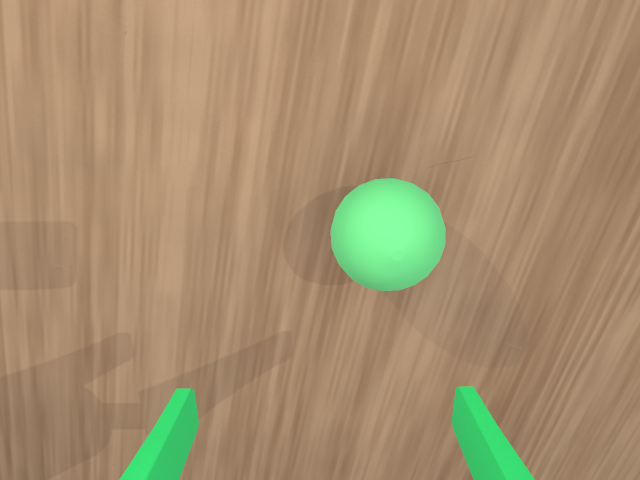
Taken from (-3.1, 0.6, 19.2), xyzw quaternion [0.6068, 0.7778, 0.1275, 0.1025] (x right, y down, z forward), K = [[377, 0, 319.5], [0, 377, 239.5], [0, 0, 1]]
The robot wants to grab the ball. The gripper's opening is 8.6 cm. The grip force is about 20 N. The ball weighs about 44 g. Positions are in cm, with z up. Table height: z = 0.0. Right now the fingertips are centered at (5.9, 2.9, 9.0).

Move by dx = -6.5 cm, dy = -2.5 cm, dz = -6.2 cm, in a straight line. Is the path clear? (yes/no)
no
